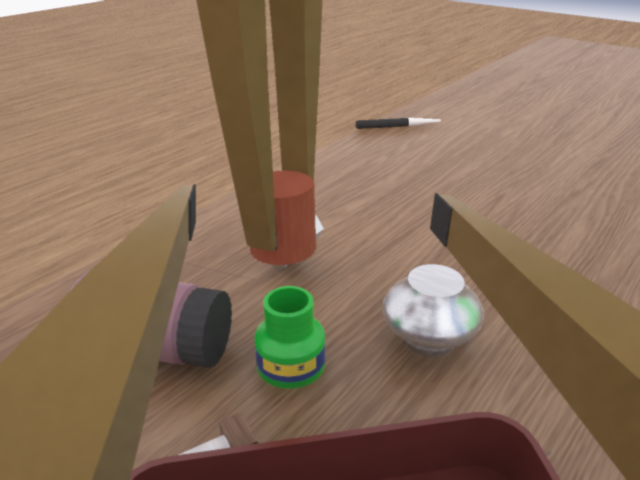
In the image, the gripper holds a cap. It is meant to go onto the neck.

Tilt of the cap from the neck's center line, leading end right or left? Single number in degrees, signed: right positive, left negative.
1
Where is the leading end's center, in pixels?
x=283, y=248
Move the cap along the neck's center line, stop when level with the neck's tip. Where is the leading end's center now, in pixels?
x=285, y=303
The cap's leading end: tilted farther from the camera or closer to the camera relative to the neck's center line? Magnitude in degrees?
3° closer
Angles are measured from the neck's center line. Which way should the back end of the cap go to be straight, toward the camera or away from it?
Toward the camera, by 3°.
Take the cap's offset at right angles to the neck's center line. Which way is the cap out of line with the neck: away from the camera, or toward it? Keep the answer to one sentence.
It is out of line toward the camera.
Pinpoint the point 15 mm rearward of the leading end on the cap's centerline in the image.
x=281, y=215
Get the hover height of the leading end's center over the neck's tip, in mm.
28.1
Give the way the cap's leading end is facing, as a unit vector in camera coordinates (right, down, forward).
[0.02, 0.88, 0.47]
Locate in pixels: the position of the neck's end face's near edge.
x=289, y=315
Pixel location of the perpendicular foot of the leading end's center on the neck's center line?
x=285, y=245
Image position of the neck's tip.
x=288, y=300
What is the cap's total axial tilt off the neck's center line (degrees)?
3
